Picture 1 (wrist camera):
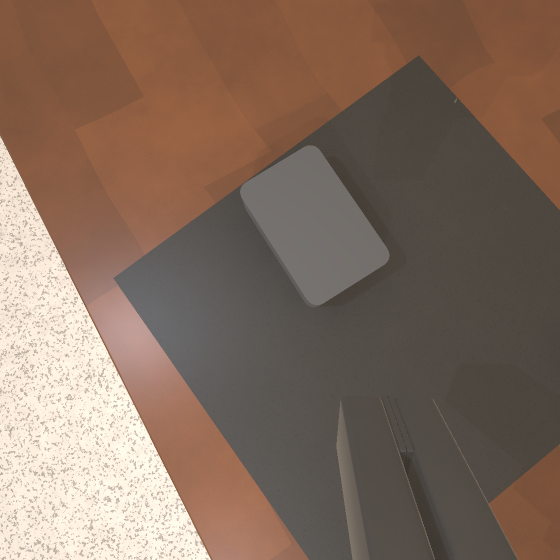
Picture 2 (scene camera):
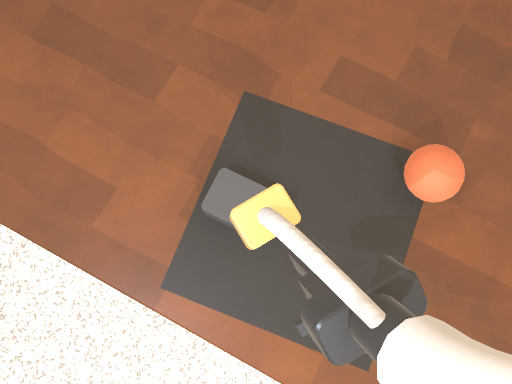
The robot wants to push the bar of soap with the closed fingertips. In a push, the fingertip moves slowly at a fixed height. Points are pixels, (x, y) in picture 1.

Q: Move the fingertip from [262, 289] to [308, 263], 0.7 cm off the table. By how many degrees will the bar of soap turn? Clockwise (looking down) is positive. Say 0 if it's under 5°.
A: -26
